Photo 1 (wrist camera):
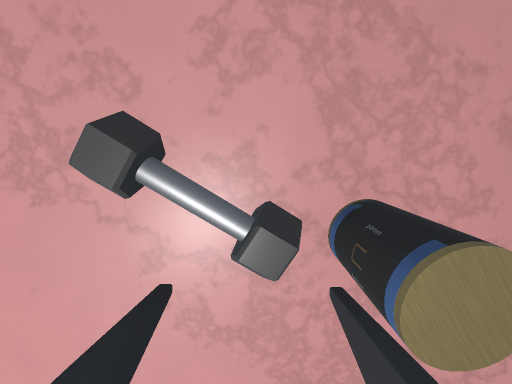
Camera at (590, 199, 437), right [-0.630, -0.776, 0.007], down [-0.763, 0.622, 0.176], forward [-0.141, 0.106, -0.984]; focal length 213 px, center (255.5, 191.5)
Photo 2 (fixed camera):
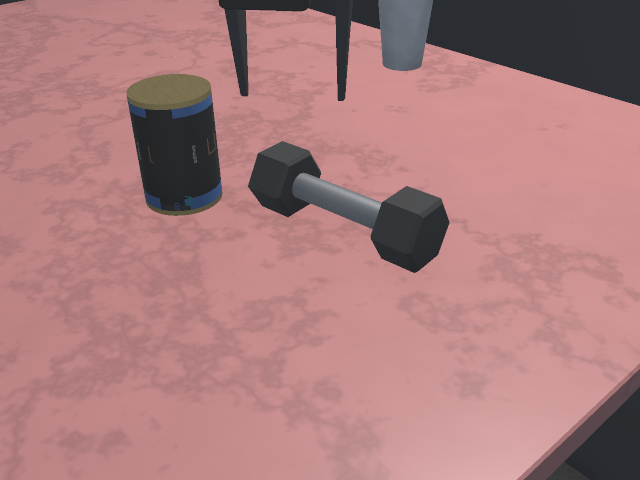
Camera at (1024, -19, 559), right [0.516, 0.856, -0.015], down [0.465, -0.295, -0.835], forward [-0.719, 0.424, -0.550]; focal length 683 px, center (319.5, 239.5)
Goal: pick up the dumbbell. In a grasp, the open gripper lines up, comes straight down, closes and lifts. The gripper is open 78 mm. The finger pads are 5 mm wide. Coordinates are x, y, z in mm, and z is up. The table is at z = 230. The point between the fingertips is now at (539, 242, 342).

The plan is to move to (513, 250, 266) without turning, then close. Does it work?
No.

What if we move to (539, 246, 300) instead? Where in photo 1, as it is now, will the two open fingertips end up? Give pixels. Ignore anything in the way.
(191, 253) and (304, 255)

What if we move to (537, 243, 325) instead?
(184, 273) and (320, 276)

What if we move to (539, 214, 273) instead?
(231, 214) and (328, 216)

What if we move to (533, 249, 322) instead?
(184, 281) and (315, 283)
